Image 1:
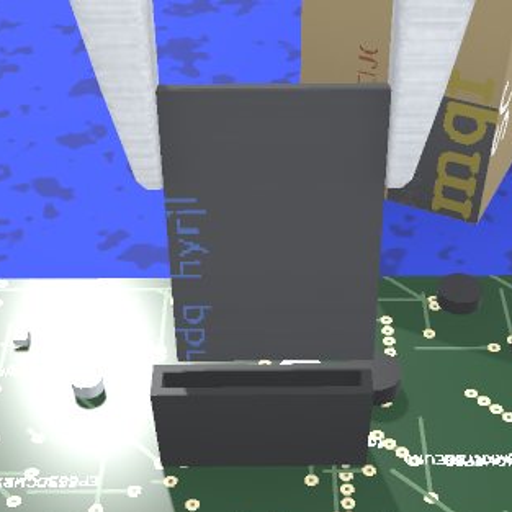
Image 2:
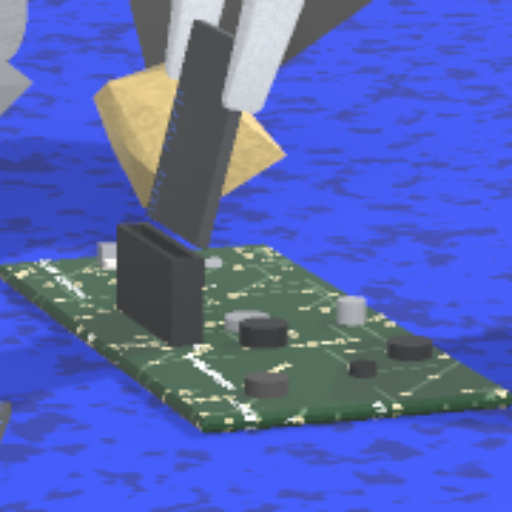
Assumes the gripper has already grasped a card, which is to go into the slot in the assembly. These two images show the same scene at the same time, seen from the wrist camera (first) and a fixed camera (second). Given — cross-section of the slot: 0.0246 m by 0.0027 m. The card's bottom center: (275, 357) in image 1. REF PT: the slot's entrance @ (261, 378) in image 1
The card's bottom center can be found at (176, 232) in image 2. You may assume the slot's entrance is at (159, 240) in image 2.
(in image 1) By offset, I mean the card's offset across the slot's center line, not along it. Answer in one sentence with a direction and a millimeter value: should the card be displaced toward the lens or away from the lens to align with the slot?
It should be displaced 2.1 mm toward the lens.
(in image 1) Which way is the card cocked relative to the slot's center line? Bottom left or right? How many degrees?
0°
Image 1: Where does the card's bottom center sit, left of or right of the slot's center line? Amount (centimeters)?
0.17 cm right
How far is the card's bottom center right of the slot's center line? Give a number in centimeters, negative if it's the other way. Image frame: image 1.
0.17
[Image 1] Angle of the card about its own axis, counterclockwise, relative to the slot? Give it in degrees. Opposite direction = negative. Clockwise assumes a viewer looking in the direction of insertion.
0
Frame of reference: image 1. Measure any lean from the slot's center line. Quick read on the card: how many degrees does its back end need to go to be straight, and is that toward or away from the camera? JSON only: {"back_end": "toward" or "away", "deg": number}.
{"back_end": "toward", "deg": 14}
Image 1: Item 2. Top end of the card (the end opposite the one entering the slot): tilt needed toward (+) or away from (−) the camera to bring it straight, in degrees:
14°
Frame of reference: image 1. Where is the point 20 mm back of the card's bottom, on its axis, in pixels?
(274, 199)
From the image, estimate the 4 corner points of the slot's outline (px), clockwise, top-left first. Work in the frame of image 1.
(162, 371), (361, 370), (362, 386), (161, 387)
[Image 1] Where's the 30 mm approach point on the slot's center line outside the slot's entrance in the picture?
(256, 164)
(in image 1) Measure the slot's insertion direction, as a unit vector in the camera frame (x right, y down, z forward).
[0.00, 0.63, 0.78]
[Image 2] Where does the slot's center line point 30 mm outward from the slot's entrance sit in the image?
(161, 51)
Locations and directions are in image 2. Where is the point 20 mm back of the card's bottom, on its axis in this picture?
(206, 107)
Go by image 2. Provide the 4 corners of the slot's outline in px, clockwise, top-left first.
(126, 225), (142, 224), (193, 256), (177, 258)
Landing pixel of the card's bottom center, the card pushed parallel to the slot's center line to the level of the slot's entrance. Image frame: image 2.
(175, 242)
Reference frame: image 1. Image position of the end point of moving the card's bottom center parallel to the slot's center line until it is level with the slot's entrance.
(275, 366)
